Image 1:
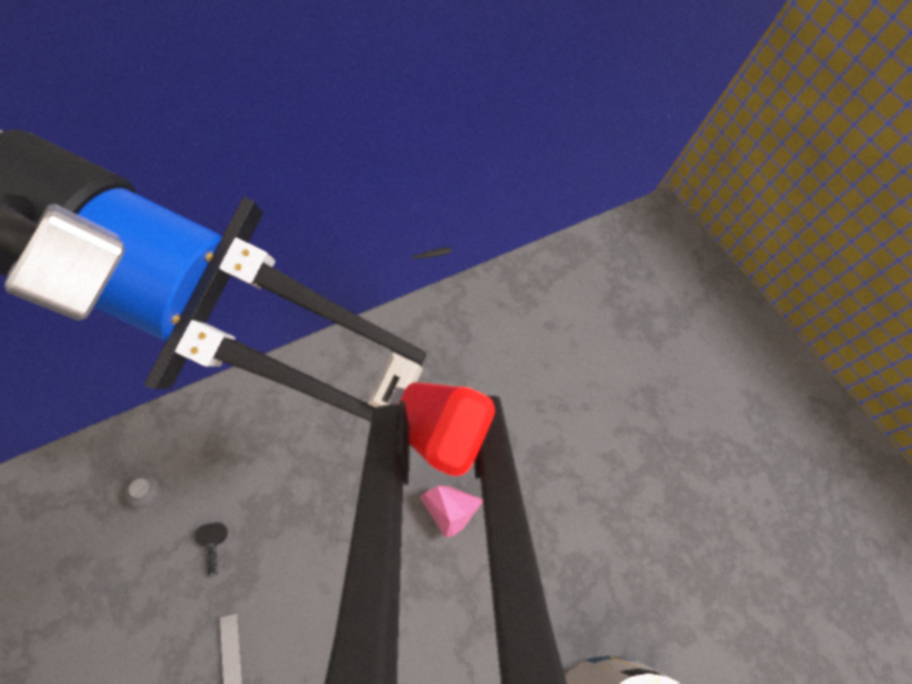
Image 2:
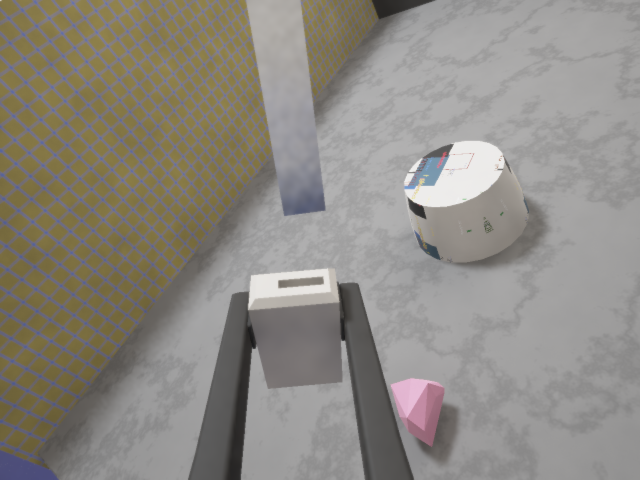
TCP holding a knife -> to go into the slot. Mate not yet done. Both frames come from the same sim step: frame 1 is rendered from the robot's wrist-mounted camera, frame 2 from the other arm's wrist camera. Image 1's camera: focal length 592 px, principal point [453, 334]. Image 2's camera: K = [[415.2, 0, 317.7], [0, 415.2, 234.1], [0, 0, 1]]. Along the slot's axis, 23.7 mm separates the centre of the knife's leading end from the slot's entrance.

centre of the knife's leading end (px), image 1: [391, 399]
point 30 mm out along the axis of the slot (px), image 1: [384, 388]
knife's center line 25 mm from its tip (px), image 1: [396, 401]

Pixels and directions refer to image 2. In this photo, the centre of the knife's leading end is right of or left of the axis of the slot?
right

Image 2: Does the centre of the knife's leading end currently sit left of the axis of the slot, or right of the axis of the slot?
right
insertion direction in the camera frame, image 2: [0.06, 0.78, 0.63]
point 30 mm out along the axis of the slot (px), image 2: [291, 204]
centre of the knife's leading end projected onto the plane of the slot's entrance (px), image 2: [310, 271]
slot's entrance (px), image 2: [301, 282]
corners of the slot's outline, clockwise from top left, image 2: [278, 280], [323, 276], [324, 284], [278, 288]

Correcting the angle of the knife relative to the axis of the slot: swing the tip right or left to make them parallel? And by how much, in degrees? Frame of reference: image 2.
2° left

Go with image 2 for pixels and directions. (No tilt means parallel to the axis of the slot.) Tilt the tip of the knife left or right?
Left

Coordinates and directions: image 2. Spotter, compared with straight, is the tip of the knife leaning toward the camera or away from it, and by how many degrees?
Toward the camera, 10°

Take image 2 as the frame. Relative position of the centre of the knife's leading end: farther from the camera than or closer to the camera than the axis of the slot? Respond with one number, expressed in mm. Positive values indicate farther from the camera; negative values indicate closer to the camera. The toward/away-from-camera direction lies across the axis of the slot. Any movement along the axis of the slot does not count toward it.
4.2

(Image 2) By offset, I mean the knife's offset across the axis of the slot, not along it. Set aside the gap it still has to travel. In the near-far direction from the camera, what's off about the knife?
It's too far from the camera.
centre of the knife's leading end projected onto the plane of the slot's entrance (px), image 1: [395, 398]
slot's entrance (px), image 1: [390, 388]
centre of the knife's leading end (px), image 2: [304, 212]

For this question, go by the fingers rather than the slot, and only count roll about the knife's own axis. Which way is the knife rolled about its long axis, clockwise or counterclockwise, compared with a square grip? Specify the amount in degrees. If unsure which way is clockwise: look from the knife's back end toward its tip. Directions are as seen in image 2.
30° clockwise

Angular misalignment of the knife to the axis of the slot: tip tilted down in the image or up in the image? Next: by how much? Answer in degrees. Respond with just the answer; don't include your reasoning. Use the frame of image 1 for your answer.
2° up
